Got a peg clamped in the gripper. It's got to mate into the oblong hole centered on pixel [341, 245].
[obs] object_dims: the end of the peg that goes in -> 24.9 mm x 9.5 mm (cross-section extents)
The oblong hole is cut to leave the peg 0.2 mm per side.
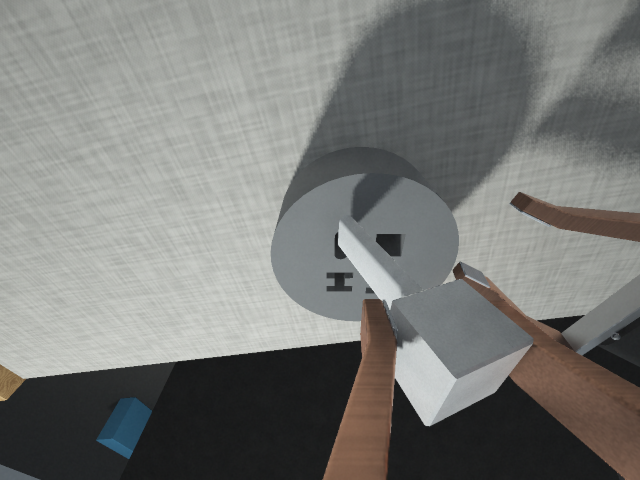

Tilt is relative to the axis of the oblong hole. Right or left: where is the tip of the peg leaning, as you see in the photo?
left
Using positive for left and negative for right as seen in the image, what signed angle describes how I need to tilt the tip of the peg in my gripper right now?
-21.6°
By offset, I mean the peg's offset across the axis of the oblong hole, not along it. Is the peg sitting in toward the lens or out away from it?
in
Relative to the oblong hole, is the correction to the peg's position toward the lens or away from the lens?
Away from the lens
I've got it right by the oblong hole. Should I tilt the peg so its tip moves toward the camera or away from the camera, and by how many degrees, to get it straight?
Tip away from the camera, 3.3°
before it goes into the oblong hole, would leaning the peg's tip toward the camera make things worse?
yes
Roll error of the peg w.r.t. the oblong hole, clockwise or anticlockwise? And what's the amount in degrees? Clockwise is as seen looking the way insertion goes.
0.9 degrees clockwise
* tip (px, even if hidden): (344, 231)
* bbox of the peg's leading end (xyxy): [338, 215, 350, 245]
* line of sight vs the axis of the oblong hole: 36.2 degrees
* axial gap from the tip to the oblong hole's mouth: 8.2 mm
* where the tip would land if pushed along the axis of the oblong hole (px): (343, 224)
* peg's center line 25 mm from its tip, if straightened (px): (347, 254)
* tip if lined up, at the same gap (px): (342, 252)
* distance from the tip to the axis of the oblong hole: 18.0 mm
